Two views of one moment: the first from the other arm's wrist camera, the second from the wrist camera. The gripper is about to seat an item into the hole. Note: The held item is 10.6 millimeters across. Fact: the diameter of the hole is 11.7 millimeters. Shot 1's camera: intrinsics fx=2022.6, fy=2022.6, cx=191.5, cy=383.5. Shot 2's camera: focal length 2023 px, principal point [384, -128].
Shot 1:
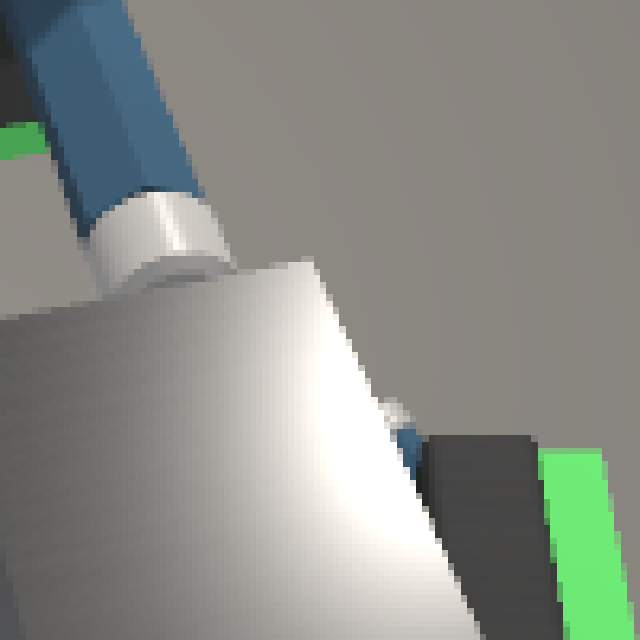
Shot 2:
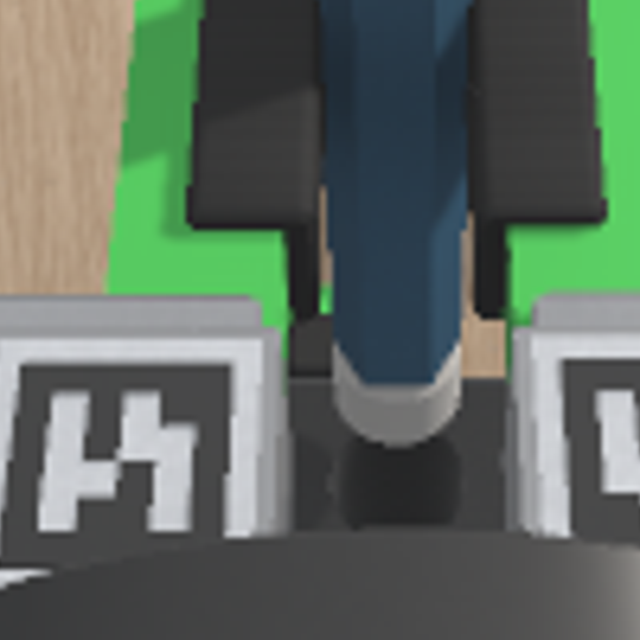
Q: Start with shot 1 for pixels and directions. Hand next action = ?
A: Move the item 4.0 mm to the left and 1.0 mm nearer to the camera. Then push it straight in.
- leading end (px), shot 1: [177, 315]
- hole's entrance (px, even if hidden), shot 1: [148, 397]
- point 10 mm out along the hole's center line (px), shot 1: [115, 301]
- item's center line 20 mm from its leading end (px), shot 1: [113, 144]
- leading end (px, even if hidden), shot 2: [397, 393]
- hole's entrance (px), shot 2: [398, 481]
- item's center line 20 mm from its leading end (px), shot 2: [396, 261]
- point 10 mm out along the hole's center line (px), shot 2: [397, 422]
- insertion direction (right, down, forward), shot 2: [0.01, 0.70, 0.71]
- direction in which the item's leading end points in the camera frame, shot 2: [0.01, 0.70, 0.71]
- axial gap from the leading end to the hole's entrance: 7.5 mm
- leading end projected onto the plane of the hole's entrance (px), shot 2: [397, 437]
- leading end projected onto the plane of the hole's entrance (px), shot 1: [204, 386]
